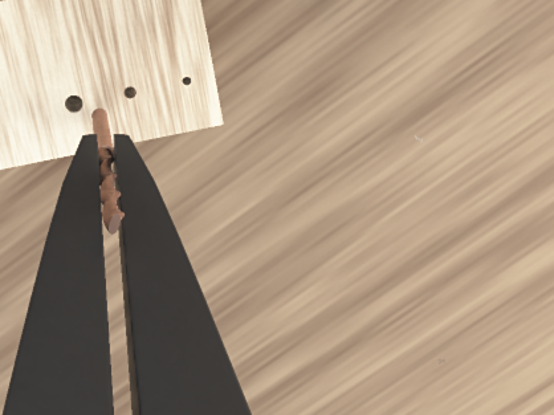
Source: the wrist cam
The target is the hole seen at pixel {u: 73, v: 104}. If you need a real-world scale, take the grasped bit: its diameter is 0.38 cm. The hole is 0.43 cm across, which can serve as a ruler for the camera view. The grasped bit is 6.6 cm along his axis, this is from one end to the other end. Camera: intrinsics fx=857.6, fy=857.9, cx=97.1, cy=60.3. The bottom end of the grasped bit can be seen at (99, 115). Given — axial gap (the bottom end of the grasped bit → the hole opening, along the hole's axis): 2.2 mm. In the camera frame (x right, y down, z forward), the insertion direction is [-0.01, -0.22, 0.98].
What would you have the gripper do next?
Move the grasped bit 6.2 mm left and 2.1 mm closer to the camera. Then guide it straight in.
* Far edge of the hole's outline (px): (73, 112)
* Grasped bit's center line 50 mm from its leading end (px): (109, 190)
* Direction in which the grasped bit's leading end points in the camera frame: [-0.04, -0.21, 0.98]
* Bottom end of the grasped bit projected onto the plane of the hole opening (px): (99, 113)
